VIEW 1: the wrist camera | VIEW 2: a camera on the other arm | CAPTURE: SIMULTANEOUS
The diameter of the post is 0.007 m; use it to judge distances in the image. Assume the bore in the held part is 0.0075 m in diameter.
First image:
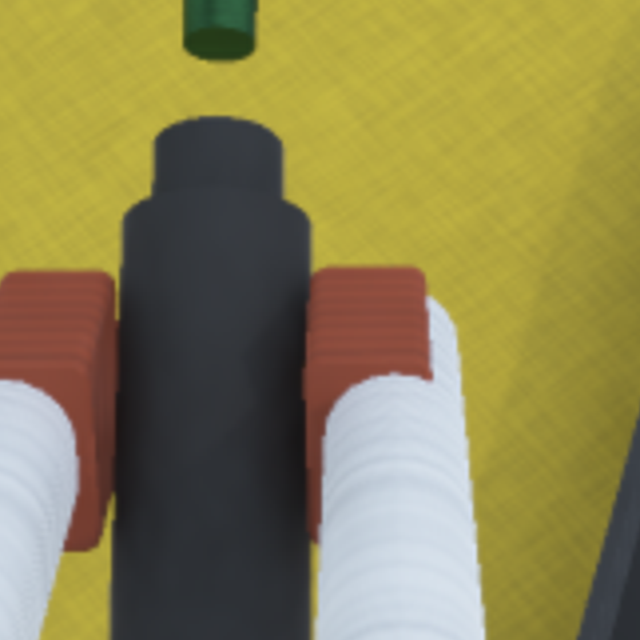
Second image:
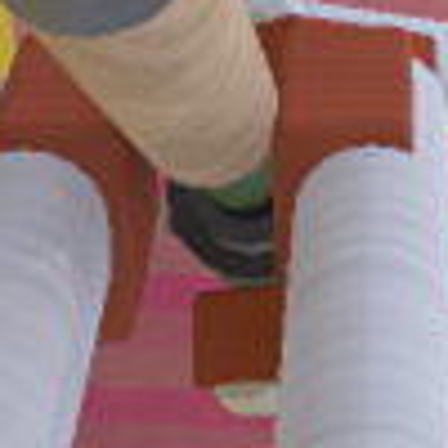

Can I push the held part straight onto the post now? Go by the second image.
Yes. It's lined up and straight, so guide it straight on.
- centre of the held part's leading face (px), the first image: [218, 143]
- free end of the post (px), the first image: [219, 44]
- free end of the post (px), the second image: [241, 170]
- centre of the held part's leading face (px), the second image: [248, 182]
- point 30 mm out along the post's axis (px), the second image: [261, 203]
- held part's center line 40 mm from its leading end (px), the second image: [272, 221]
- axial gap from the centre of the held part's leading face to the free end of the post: 10.2 mm
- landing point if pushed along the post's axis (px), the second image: [241, 170]
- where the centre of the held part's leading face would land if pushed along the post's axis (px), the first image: [219, 44]
